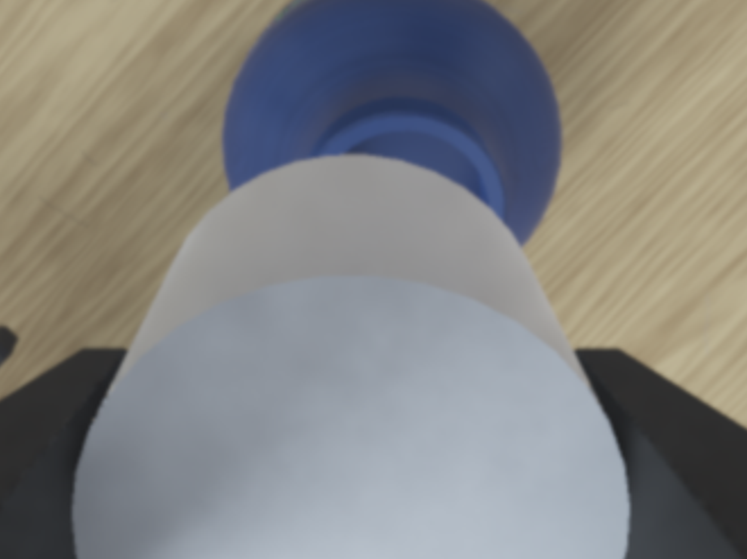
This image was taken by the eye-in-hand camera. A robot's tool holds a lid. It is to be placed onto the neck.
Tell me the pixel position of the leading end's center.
[350, 337]
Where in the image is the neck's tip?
[403, 213]
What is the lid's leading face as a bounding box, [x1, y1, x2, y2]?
[160, 154, 542, 501]
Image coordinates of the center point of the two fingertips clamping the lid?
[350, 395]
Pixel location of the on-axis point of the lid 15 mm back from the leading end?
[350, 418]
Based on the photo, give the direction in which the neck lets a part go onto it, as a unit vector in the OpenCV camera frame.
[0.00, -0.22, 0.98]
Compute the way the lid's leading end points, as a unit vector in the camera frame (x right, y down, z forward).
[0.00, -0.22, 0.98]
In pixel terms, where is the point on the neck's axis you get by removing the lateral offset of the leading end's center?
[431, 382]
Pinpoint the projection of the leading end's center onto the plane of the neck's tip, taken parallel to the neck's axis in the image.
[350, 182]
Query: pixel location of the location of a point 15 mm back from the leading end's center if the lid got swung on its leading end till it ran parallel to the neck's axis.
[350, 418]
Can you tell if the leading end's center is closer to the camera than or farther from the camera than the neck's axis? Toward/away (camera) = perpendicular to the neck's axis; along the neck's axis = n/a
Closer
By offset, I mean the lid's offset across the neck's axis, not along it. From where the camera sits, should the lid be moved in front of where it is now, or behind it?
behind
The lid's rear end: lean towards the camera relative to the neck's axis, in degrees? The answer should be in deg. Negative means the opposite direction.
0
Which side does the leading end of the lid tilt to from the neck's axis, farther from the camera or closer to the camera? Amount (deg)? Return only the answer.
0 degrees
